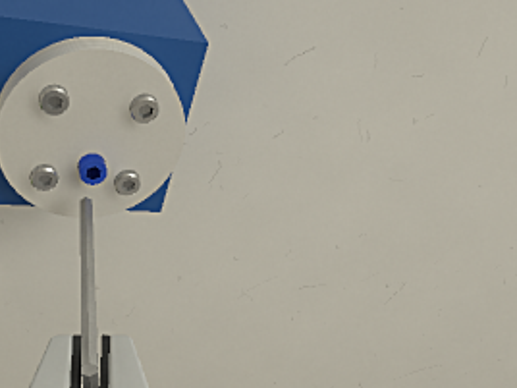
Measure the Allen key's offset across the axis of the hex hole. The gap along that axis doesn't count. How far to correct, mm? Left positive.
-3.3 mm
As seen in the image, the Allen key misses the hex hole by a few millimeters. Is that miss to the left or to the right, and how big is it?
To the left, 3.3 mm
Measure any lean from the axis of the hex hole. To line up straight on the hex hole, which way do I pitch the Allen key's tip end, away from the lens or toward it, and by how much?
Toward the lens, 8.3°
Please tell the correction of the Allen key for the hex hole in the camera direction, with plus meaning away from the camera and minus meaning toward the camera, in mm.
-6.4 mm
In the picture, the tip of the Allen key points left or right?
right
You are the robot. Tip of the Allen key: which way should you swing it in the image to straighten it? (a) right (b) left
b
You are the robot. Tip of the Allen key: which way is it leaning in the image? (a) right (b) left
a
